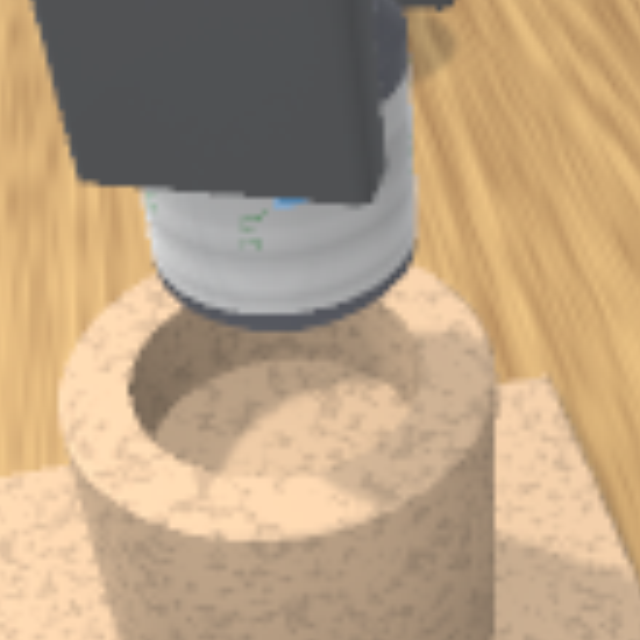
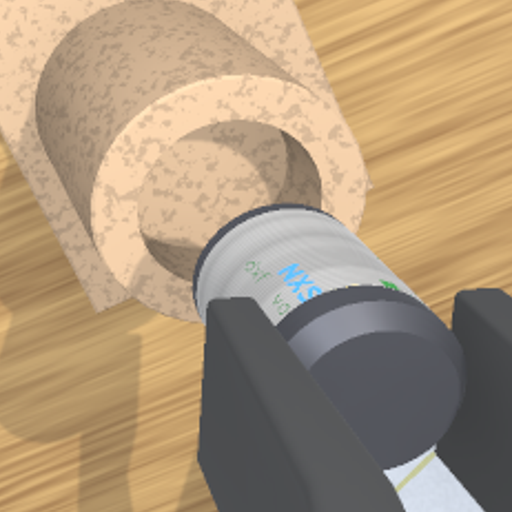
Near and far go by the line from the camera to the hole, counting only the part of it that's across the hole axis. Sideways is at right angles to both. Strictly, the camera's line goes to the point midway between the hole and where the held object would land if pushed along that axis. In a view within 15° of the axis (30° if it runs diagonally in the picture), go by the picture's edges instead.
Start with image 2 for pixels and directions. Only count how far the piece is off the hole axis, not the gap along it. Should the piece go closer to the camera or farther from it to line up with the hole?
Closer

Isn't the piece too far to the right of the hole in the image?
No

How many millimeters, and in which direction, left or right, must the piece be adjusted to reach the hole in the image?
1.3 mm, right

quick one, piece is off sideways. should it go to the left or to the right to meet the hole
to the right
